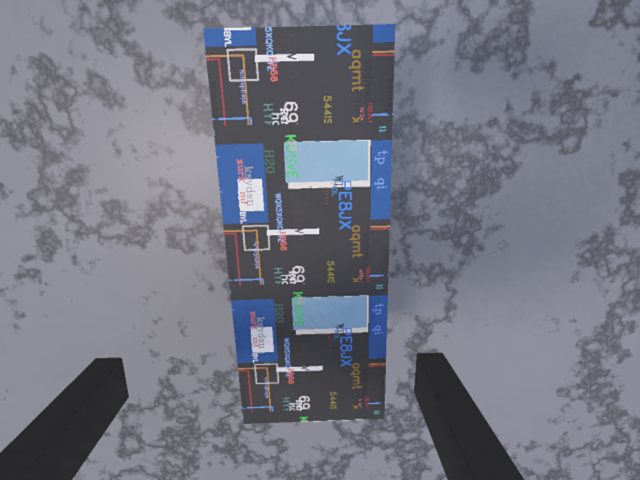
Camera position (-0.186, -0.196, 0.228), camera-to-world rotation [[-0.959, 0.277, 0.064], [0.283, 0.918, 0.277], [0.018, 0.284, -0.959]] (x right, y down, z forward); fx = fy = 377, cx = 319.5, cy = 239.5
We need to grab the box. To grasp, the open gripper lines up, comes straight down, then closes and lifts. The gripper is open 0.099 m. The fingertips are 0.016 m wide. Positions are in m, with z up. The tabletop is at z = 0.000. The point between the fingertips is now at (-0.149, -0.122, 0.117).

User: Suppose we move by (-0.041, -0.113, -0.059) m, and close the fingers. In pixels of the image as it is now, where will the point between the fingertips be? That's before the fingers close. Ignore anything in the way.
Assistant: (294, 29)

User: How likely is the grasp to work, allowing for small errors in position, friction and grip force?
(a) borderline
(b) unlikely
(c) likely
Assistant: b
